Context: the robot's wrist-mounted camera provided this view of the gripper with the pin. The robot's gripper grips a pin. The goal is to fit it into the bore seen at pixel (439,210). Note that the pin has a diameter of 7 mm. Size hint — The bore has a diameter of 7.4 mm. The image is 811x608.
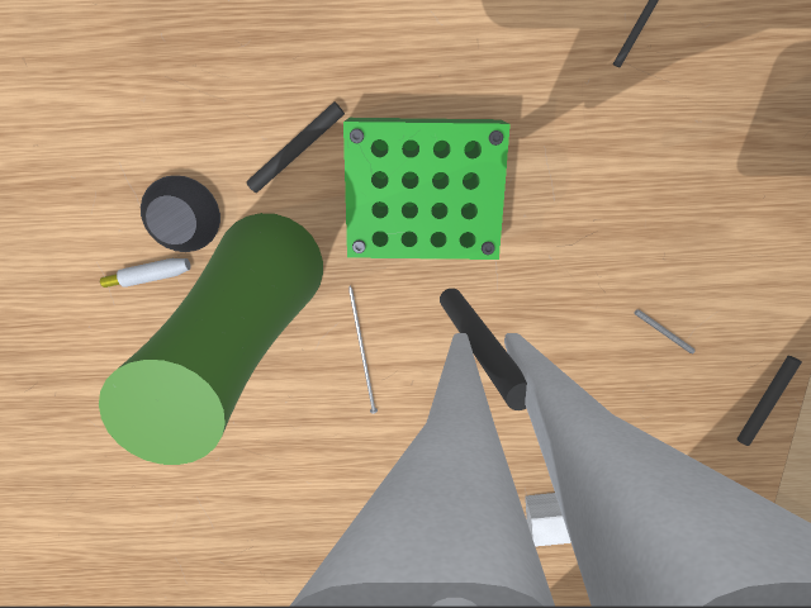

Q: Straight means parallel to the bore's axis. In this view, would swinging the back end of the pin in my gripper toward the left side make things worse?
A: No
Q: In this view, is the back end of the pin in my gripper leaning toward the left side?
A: No
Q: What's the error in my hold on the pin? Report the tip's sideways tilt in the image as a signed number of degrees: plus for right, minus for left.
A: -12°
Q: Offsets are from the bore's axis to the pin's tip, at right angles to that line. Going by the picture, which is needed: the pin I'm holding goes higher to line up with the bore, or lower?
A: higher
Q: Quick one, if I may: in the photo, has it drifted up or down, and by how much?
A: Down, 9 mm
